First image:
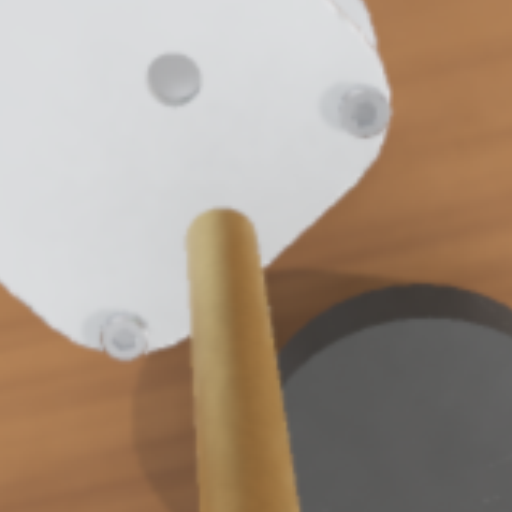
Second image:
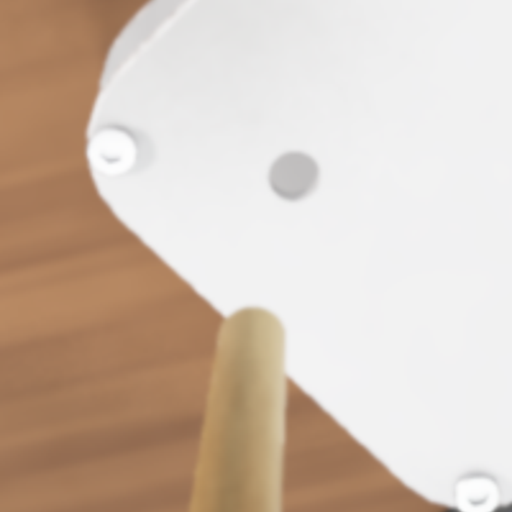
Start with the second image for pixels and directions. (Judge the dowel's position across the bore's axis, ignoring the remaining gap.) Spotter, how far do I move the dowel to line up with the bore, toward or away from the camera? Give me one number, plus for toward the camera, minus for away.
-1.1 mm
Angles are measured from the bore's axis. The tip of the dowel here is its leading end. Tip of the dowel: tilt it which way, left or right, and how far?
3° to the left
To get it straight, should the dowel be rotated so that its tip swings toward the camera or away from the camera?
Toward the camera
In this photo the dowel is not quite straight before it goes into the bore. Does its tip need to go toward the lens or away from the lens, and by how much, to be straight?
Toward the lens, 4°
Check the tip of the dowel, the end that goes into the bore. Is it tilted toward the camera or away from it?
Away from it
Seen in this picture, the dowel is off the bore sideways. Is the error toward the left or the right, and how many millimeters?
Toward the left, 6.0 mm
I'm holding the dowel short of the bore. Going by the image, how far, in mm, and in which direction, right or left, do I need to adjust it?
6.0 mm, right
